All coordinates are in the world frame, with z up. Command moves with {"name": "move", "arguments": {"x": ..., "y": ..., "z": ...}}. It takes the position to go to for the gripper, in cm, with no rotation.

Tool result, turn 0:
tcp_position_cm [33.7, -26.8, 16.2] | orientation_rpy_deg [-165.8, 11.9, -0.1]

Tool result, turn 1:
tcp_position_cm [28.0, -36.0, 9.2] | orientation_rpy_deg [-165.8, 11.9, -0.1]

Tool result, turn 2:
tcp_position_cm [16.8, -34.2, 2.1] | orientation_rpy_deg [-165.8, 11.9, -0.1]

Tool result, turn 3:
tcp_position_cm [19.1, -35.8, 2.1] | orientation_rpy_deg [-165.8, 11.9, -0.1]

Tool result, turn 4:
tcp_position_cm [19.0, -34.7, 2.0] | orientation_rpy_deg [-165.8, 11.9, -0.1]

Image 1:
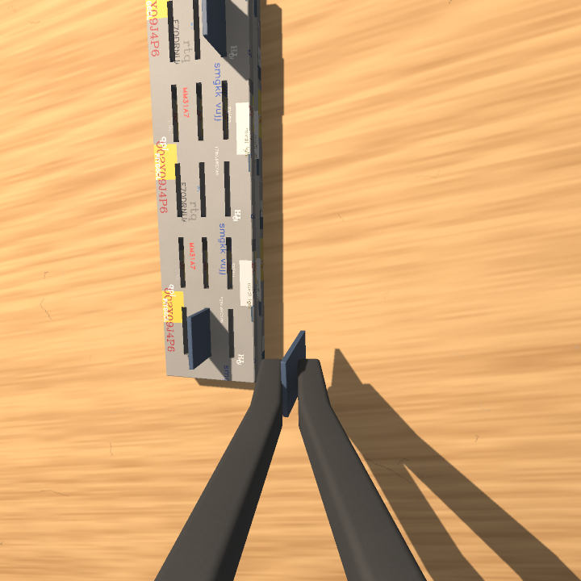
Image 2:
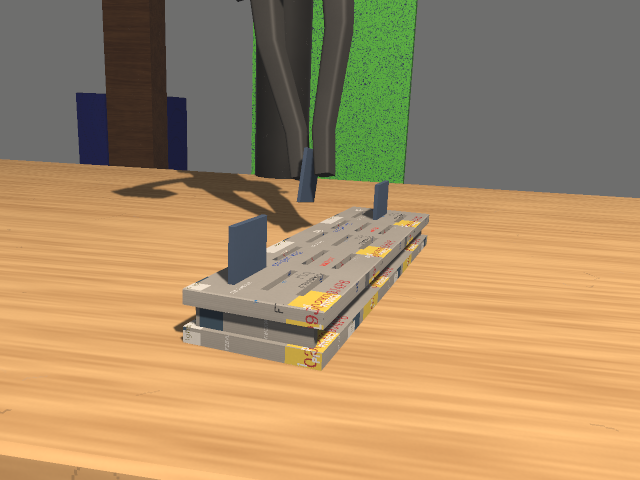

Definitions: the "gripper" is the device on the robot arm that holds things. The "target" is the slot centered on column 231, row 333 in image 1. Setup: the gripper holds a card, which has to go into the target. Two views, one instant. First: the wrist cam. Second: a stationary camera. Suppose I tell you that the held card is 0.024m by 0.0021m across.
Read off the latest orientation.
[-165.8, 11.9, -0.1]

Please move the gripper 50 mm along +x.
{"name": "move", "arguments": {"x": 24.0, "y": -34.7, "z": 2.0}}

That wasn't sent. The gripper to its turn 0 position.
{"name": "move", "arguments": {"x": 33.7, "y": -26.8, "z": 16.2}}

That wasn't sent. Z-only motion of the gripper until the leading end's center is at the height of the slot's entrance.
{"name": "move", "arguments": {"x": 19.0, "y": -34.7, "z": 1.7}}
